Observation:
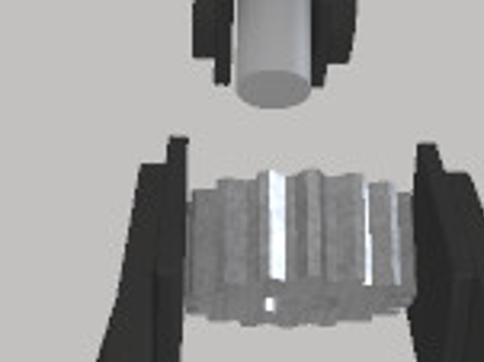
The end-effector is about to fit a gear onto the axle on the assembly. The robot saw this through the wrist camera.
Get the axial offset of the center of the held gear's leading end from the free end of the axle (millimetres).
14 mm

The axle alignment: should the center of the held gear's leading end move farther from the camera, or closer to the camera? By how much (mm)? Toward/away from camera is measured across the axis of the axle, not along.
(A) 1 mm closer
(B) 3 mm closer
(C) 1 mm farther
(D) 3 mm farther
B

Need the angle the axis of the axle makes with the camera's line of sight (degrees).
59 degrees

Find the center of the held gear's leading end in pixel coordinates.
[297, 205]

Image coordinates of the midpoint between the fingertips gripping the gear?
[299, 216]

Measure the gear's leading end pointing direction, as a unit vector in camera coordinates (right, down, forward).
[-0.03, -0.93, 0.37]

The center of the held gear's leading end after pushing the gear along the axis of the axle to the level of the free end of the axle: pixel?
[297, 103]

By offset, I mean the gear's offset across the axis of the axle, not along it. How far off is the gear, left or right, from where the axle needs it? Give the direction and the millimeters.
3 mm right

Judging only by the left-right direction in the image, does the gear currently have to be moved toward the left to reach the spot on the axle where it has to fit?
Yes

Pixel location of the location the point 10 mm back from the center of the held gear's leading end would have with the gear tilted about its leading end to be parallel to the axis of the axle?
[298, 284]

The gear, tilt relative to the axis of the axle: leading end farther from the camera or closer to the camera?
Closer

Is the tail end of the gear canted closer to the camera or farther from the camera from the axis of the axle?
Farther

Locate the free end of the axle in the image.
[273, 90]
